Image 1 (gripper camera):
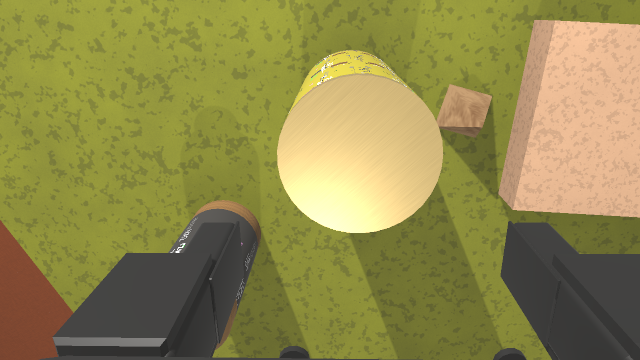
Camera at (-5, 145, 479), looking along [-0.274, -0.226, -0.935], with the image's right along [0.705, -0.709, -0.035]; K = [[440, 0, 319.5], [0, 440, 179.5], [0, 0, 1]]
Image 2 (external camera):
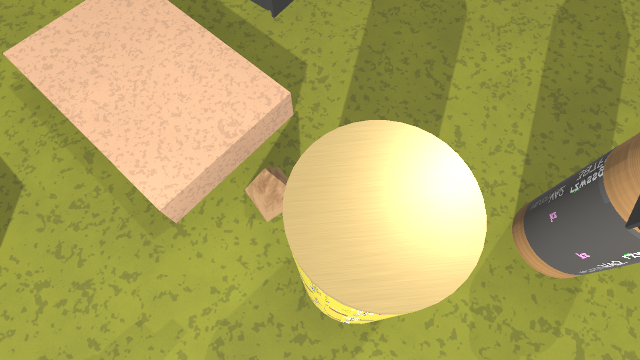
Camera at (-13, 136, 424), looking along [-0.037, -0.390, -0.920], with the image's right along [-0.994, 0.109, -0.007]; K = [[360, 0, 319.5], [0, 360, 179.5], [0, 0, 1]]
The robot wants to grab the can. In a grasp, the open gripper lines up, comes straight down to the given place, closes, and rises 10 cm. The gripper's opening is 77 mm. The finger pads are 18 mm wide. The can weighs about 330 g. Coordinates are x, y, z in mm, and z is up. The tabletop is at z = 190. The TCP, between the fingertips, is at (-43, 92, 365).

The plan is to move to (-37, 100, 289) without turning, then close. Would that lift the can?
Yes

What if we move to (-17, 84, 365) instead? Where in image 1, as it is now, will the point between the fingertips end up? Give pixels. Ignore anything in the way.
(458, 208)

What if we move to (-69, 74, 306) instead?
(345, 244)

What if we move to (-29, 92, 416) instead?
(453, 344)

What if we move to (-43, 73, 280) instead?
(384, 185)

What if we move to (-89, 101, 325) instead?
(265, 255)

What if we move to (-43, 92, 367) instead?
(371, 252)
